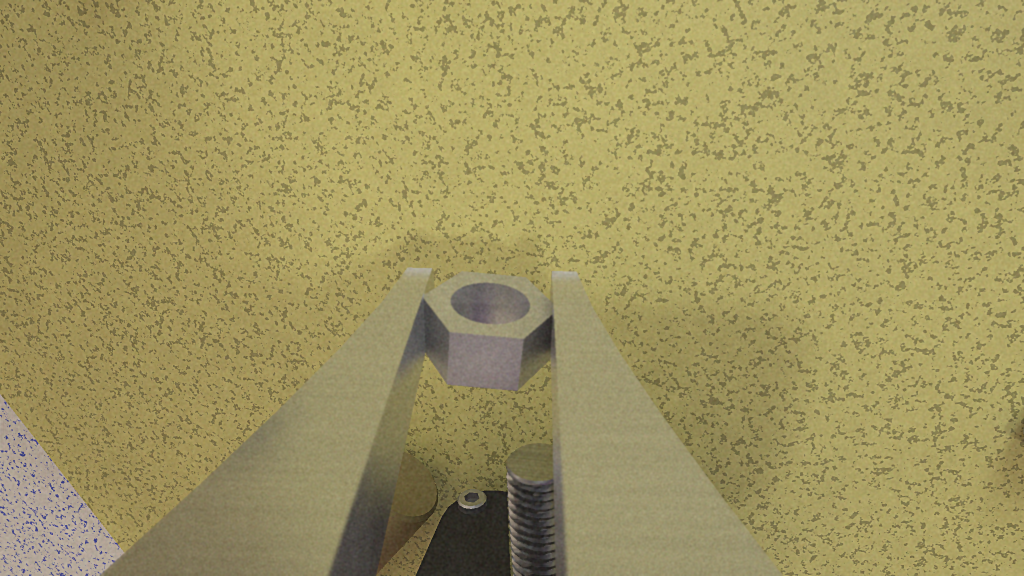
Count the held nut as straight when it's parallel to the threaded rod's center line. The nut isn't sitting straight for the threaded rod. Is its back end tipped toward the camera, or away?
Toward
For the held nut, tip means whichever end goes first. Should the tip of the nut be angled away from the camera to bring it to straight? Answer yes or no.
no
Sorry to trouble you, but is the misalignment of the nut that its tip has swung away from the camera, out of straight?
Yes
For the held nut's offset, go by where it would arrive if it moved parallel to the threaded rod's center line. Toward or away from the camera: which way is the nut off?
Away from the camera
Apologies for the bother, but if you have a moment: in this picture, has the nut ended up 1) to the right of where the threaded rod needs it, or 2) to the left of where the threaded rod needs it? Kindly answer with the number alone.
2
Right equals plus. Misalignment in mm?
-7 mm
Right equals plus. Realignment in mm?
7 mm
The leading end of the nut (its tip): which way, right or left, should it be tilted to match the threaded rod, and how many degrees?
Right, 7°
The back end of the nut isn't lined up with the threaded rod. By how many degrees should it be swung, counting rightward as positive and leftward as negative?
-7°
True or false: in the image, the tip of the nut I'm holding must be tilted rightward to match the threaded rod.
True
